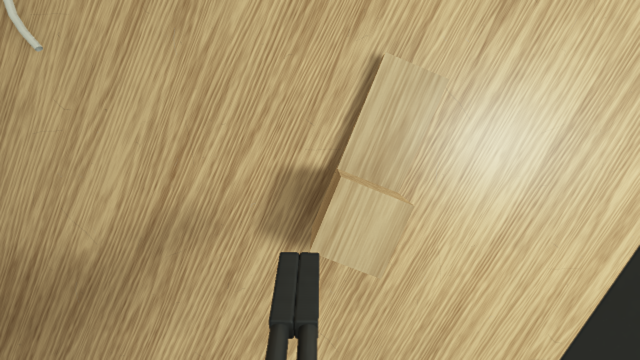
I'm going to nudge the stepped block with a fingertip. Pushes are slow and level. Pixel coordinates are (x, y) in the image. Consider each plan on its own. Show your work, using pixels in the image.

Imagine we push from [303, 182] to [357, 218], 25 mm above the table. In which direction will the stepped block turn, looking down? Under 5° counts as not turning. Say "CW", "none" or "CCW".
Center of mass: [365, 192]
Looking along the push, its line passes 18 mm right of the center of mass.
Pushing on the right turns it counterclockwise.
Answer: CCW

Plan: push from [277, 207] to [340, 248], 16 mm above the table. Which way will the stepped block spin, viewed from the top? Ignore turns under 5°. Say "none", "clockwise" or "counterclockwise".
Center of mass: [365, 192]
Looking along the push, its line passes 47 mm right of the center of mass.
Pushing on the right turns it counterclockwise.
Answer: counterclockwise

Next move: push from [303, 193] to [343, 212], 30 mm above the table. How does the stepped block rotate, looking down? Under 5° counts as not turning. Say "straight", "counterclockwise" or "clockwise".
Center of mass: [365, 192]
Looking along the push, its line passes 18 mm right of the center of mass.
Pushing on the right turns it counterclockwise.
Answer: counterclockwise
